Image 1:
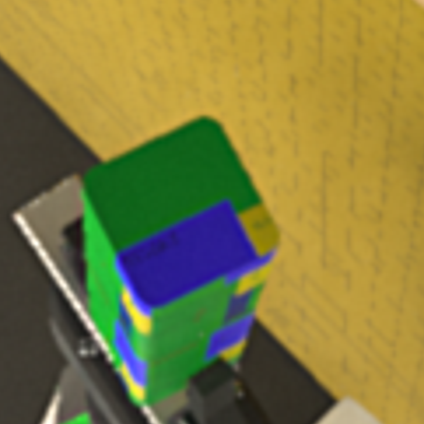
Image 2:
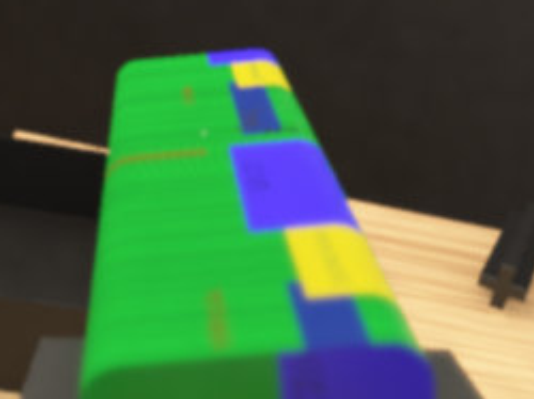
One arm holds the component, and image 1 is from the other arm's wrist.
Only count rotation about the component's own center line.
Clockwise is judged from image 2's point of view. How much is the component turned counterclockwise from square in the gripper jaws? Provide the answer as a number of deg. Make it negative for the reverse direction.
7
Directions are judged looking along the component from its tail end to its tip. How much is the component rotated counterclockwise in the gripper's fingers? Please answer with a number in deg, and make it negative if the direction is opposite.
7
